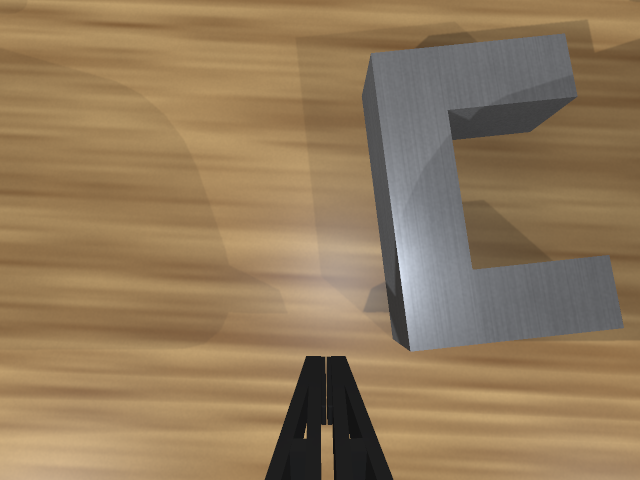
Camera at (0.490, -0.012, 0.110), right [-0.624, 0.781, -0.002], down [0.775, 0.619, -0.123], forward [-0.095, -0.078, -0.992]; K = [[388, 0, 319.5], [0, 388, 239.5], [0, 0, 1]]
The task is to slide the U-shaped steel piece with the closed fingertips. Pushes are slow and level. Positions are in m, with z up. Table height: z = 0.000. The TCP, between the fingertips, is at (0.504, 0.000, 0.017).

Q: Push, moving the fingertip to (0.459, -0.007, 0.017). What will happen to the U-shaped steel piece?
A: It slides along with almost no turn.

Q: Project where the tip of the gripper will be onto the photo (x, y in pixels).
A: (414, 199)

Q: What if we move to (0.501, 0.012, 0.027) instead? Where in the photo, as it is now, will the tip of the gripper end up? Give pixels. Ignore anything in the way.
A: (381, 404)
